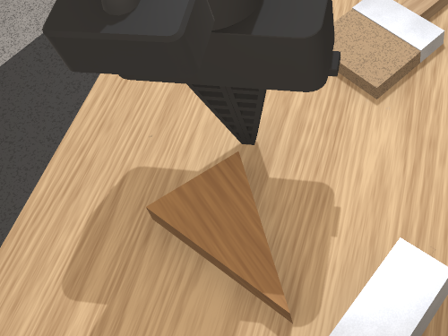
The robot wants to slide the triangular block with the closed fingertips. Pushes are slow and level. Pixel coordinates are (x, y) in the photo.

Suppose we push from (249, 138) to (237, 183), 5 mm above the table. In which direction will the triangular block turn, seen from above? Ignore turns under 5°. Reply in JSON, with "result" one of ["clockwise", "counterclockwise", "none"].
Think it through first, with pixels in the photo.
In the photo, it goes mostly down.
The center of mass is at (224, 224).
The push's line passes through the center of mass.
Pushing down, through the center of mass, slides it with almost no turn.
Answer: {"result": "none"}
